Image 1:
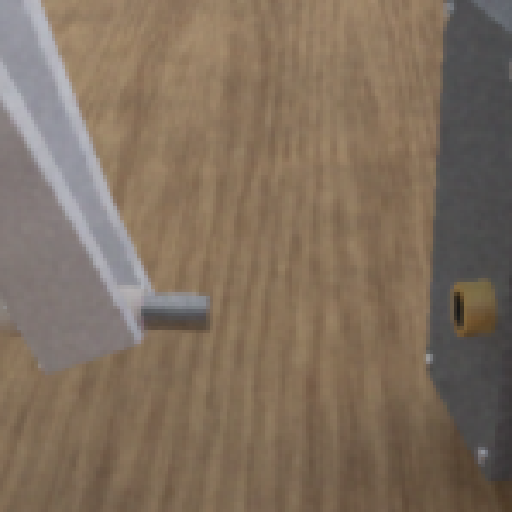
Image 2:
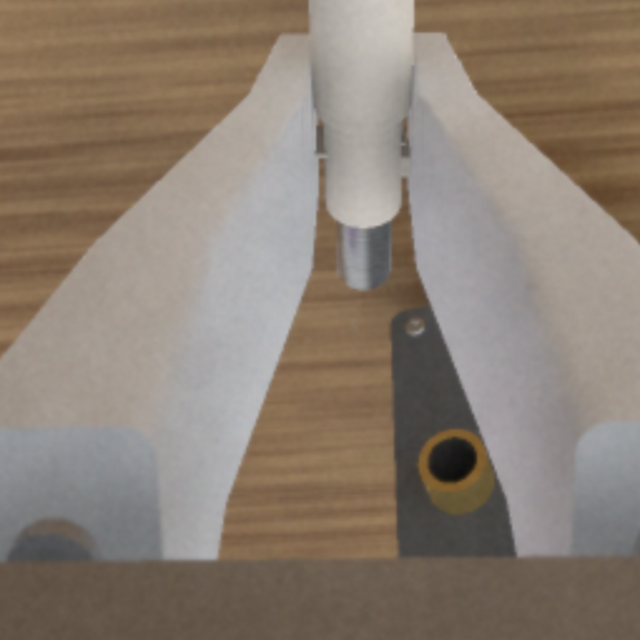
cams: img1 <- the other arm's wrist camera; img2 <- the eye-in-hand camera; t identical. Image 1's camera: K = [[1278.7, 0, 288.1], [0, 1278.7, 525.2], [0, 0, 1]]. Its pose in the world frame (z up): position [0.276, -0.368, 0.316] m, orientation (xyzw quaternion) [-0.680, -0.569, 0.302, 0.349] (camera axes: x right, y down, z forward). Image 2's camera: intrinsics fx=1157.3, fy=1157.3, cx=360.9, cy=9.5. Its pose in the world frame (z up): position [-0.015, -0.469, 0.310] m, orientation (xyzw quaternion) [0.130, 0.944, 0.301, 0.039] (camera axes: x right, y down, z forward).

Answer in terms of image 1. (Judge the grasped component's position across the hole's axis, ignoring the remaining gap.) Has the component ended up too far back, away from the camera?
No
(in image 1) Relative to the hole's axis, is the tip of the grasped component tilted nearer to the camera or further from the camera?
Nearer
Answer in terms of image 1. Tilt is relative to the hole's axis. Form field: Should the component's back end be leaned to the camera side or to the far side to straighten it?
The back end should be leaned 13° to the camera side.
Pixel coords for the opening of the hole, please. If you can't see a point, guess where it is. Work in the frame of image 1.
(458, 310)
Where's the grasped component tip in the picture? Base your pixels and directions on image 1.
(209, 313)
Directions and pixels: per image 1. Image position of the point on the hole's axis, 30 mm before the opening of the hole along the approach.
(329, 321)
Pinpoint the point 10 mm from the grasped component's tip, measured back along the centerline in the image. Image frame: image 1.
(164, 311)
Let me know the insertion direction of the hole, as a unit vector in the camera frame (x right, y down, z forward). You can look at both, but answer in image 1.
[0.99, -0.11, 0.13]
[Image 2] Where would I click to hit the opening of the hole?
(452, 459)
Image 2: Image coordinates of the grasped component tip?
(364, 269)
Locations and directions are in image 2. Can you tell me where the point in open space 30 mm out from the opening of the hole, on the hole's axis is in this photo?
(410, 356)
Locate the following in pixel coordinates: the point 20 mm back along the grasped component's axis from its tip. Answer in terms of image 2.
(363, 170)
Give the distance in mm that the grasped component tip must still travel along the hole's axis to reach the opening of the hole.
57.1 mm
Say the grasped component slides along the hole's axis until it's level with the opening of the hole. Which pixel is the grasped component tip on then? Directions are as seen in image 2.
(451, 484)
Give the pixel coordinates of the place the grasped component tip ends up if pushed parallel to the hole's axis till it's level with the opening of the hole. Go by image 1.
(460, 291)
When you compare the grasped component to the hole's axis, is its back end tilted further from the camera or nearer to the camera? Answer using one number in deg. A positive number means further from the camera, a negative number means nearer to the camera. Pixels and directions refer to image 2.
-5
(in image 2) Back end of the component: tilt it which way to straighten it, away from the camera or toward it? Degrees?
Away from the camera, 5°
